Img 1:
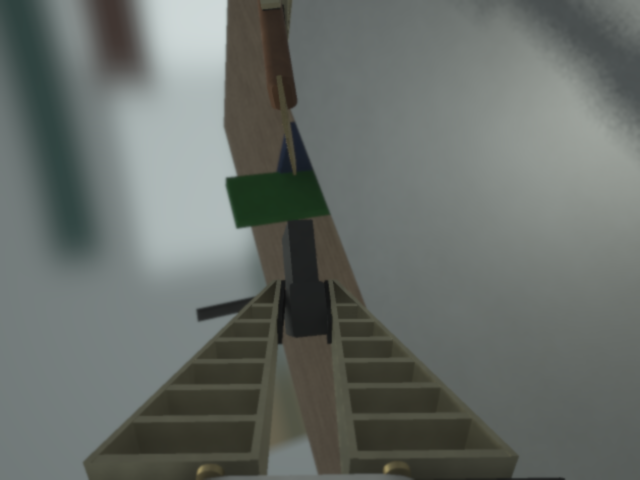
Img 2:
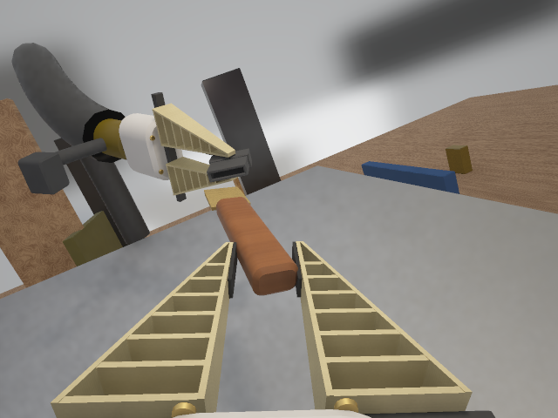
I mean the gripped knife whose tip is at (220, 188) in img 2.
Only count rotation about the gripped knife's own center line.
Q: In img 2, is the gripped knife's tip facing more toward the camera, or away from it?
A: away
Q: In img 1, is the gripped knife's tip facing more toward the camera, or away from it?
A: toward
